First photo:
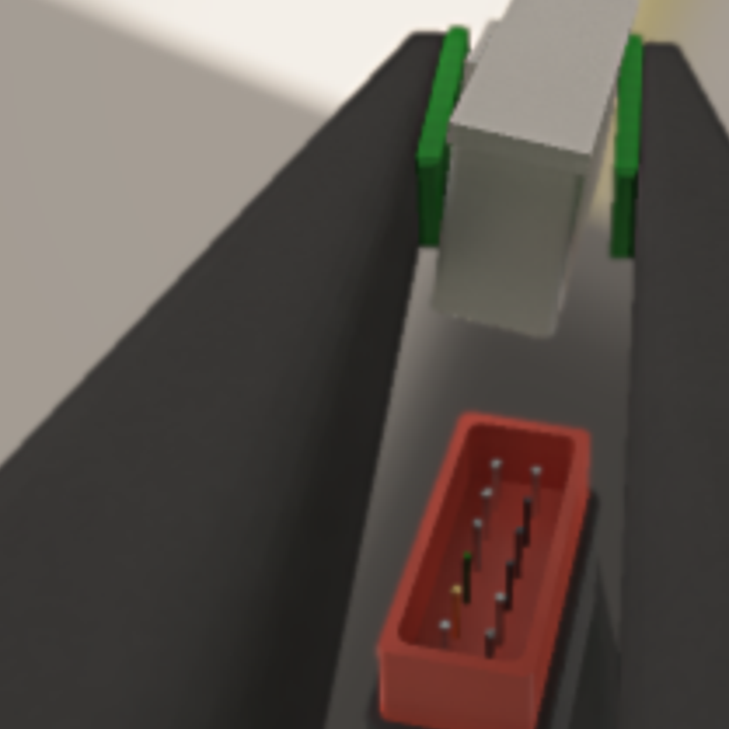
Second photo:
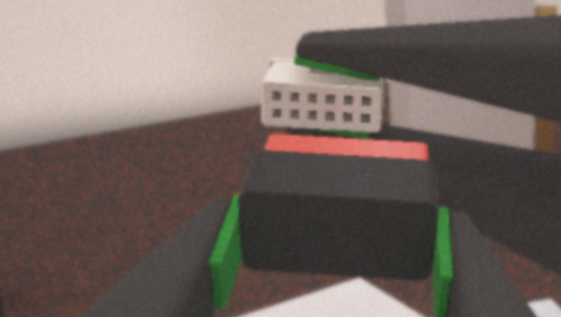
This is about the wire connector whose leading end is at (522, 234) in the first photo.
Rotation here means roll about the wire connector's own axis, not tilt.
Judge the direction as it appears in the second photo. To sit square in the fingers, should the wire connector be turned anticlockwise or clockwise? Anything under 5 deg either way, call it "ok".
Clockwise
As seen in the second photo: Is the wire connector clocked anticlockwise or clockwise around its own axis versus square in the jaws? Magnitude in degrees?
7 deg anticlockwise
